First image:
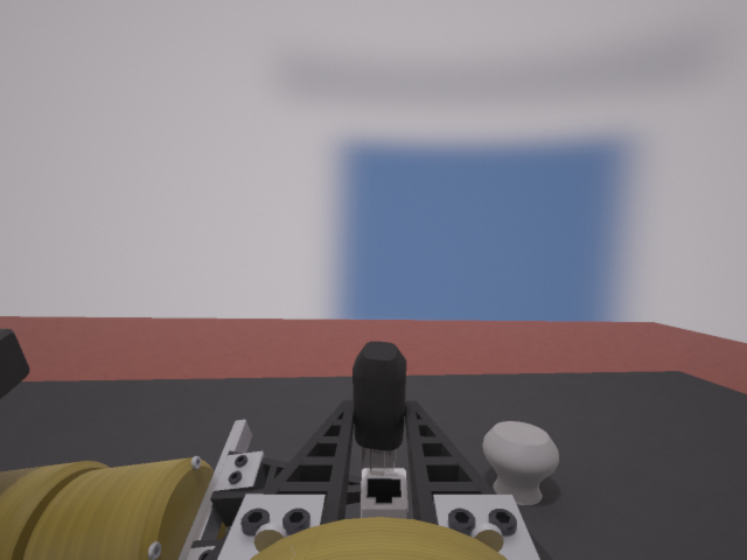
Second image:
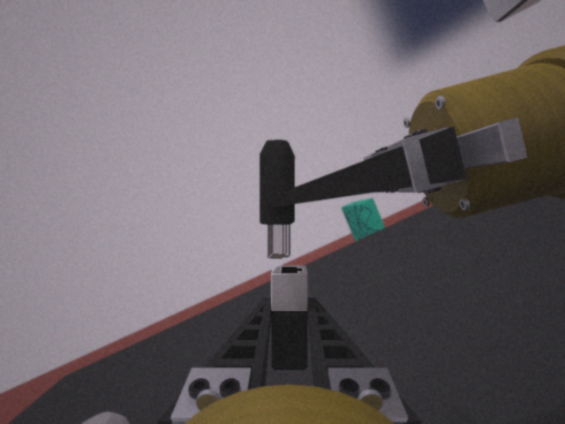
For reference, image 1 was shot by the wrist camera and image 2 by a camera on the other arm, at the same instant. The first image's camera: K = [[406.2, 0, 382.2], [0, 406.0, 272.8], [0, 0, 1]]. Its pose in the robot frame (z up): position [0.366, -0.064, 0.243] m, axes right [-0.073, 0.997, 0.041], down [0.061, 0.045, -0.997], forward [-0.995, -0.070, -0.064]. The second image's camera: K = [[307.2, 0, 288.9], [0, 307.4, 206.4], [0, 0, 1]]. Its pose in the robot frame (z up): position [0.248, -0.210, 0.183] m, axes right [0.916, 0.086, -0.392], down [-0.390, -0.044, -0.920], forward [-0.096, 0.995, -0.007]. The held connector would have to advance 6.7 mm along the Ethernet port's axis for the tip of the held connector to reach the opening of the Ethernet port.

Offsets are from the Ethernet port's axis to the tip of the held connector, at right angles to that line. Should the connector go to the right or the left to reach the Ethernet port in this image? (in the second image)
The right
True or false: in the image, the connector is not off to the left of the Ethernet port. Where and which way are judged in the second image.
False
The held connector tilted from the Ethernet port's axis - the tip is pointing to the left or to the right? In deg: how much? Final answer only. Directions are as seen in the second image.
0°
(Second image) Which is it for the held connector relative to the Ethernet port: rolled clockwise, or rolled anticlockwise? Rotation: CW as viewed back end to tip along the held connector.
clockwise
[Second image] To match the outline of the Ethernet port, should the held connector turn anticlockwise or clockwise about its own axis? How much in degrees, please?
anticlockwise, 9°
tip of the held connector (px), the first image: [379, 462]
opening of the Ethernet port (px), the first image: [384, 487]
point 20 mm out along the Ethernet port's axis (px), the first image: [384, 449]
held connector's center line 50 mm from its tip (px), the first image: [379, 353]
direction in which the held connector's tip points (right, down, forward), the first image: [-0.01, 0.89, 0.45]
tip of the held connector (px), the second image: [277, 256]
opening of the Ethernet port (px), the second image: [289, 269]
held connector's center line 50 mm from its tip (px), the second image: [277, 144]
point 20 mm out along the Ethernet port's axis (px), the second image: [289, 226]
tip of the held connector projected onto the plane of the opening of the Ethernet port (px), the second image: [277, 270]
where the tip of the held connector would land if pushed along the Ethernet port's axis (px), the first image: [379, 474]
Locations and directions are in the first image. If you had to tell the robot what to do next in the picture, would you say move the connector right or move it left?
I'd say move it right.
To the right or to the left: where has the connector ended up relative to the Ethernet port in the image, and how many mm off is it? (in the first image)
To the left, 2 mm
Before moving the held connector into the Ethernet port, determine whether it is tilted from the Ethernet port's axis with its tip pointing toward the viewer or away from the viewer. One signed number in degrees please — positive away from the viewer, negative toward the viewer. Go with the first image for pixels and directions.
0
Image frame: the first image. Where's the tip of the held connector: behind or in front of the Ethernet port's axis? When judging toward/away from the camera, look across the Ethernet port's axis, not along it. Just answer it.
behind
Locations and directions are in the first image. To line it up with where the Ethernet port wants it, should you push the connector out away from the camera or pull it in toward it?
Pull in
